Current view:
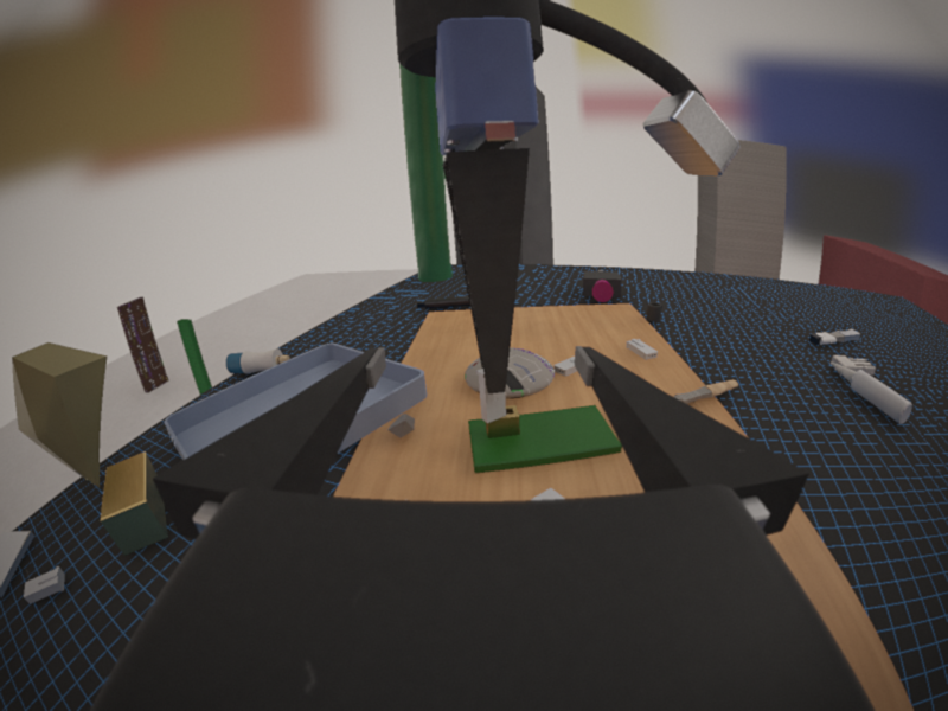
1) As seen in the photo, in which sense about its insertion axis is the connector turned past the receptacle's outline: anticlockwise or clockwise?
anticlockwise
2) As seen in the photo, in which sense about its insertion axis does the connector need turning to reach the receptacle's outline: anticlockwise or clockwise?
clockwise
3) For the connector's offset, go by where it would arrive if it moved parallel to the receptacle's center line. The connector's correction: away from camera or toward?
Away from the camera.
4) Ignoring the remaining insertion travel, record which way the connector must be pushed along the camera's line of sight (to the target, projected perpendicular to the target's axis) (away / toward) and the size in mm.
Away, 5.9 mm
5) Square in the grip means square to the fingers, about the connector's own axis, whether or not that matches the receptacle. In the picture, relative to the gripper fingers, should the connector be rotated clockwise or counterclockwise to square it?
It should be rotated clockwise.
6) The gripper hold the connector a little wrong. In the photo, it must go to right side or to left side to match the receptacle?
Right side
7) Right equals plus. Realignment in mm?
4.4 mm
